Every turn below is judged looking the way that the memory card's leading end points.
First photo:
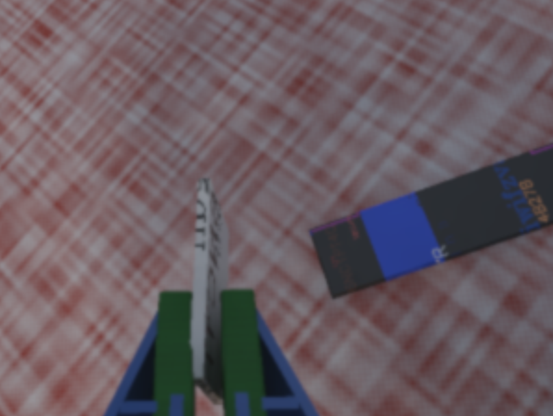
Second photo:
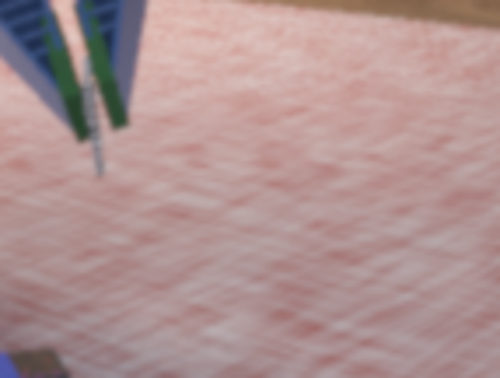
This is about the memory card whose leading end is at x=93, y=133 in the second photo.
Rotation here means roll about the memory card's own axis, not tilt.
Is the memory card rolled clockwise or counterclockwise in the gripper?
Counterclockwise
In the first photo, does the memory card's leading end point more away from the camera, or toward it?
Away
